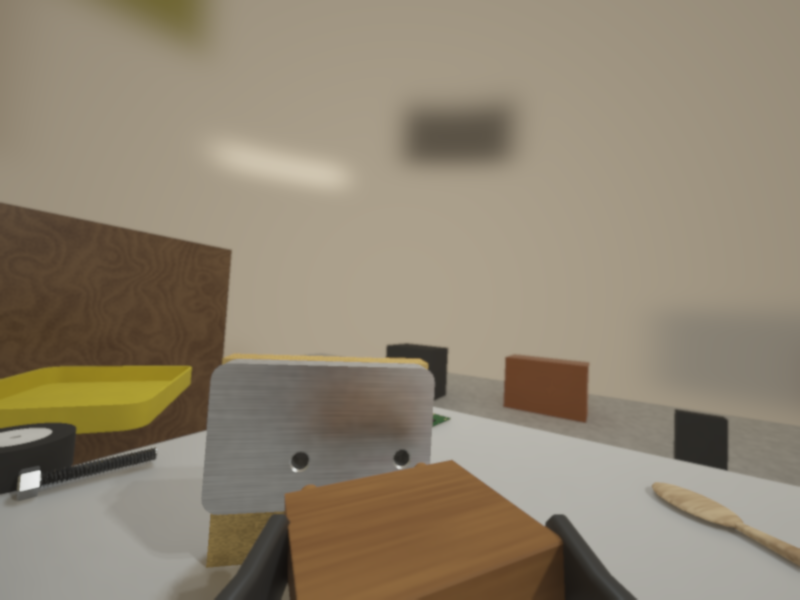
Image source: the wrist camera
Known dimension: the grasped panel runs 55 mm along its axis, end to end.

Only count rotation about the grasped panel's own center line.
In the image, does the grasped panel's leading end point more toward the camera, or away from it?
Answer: Away
